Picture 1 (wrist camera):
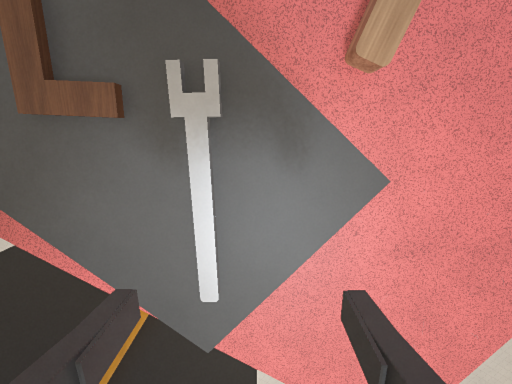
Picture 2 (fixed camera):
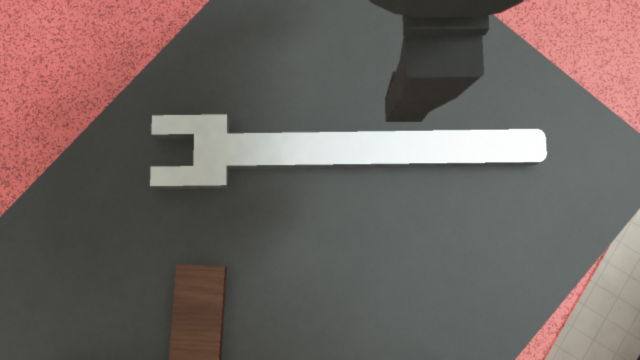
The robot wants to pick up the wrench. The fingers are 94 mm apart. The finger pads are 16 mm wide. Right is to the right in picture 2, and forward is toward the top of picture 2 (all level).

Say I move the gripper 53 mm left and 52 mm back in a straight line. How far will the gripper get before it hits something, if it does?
All the way
